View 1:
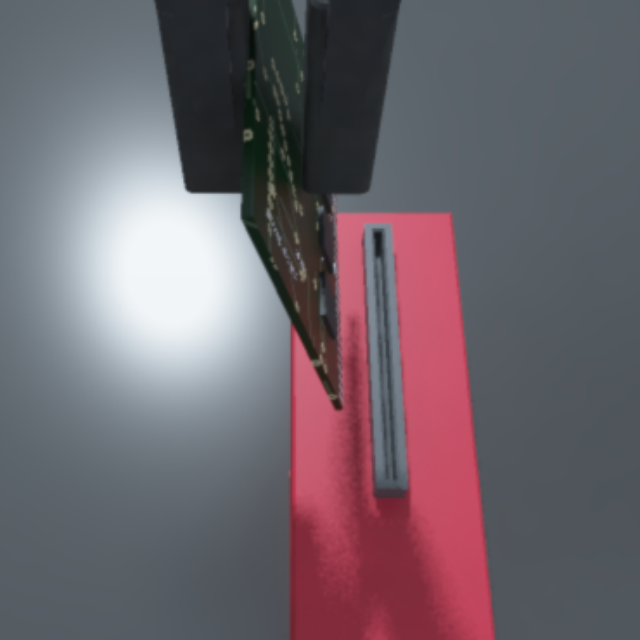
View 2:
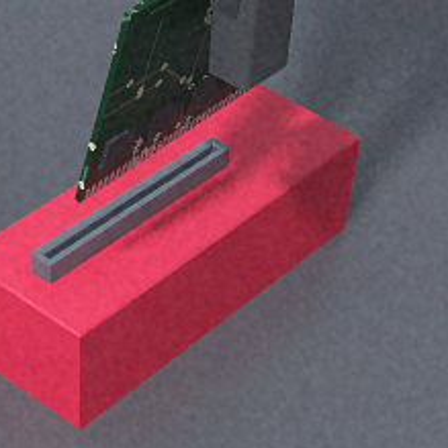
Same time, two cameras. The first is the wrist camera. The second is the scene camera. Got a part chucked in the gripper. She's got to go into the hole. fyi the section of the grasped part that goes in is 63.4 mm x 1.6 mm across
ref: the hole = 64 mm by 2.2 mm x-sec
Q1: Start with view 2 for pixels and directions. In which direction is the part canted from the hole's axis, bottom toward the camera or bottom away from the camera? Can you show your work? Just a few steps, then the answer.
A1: If it were straight, the part would be seen about 55° from end-on
It's seen about 44° from end-on
Its upper end leans 55 - 44 = 11° toward the camera, so its bottom points away from the camera
So: away
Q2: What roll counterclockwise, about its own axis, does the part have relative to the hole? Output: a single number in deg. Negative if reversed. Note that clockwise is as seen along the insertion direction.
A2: 0
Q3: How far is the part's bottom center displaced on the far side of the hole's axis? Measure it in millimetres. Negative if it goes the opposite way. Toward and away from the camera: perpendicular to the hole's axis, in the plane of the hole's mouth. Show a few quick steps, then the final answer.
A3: View 2: bottom at (170, 139), hole at (135, 197)
View 1: bottom at (334, 267), hole at (384, 345)
Let g be the gap along the axis, d the offset away from view 2's camera, and s the offset to the right in view 2
s ≈ 7.9 mm
In view 2 it looks 13.8 mm out along the axis: 0.79 g + 0.61 d - 0.01 s = 13.8
In view 1 it looks 12.6 mm out along the axis: 0.5 g - 0.49 d - 0.71 s = 12.6
Solving: g = 25.9 mm, d = -10.8 mm
So: -10.8
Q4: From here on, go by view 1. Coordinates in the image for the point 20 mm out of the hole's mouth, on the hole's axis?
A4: (396, 297)
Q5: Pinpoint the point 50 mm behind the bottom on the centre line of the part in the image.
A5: (263, 68)
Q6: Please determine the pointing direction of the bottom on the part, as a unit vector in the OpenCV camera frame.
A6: [0.27, 0.42, 0.87]
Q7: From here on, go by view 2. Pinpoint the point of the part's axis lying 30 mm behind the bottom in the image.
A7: (202, 46)
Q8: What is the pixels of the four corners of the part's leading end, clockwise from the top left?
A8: (77, 197), (249, 83), (253, 87), (82, 201)
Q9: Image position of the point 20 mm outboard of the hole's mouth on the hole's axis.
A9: (137, 131)
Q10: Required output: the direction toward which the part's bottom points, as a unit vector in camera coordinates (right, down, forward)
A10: [-0.27, 0.46, 0.84]
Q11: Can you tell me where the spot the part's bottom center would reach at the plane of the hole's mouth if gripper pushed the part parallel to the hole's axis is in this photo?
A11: (165, 226)
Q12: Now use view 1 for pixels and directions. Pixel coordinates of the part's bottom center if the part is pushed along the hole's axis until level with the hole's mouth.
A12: (327, 333)
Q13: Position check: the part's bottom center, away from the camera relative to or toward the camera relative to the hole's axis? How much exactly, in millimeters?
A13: away, 0.6 mm
